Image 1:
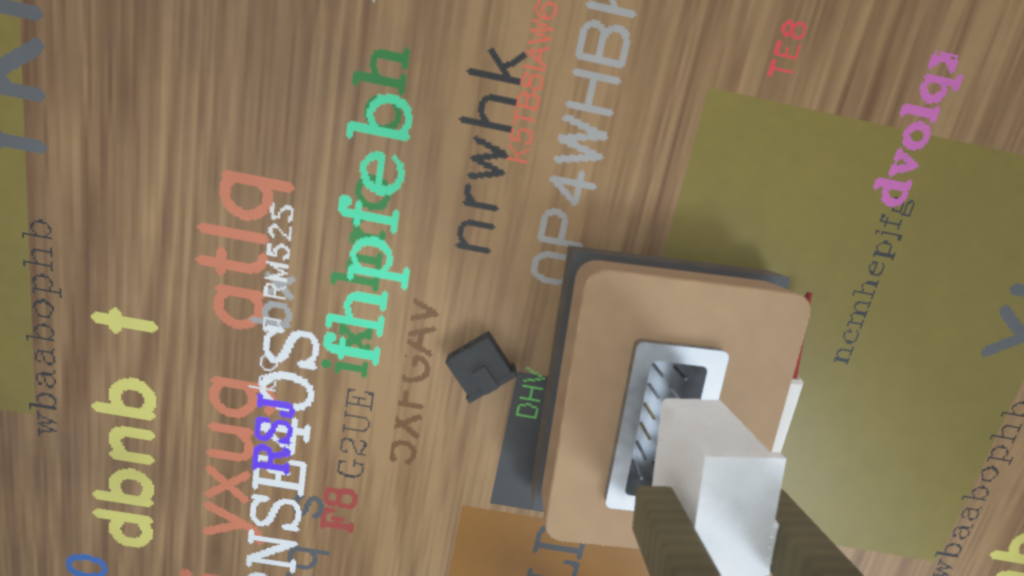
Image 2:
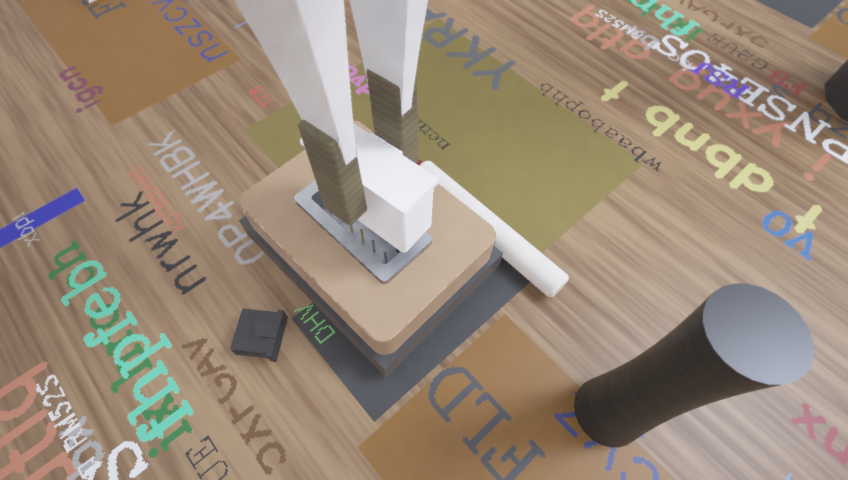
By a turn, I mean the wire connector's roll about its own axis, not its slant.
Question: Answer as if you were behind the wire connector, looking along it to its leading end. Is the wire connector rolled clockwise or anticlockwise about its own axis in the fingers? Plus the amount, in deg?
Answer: 0°

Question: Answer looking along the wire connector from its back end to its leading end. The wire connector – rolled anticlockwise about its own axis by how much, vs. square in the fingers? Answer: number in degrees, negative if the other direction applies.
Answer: 0

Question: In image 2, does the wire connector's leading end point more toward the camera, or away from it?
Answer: Away

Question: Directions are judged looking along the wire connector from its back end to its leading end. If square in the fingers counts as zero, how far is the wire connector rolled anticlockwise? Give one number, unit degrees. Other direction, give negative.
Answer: 0
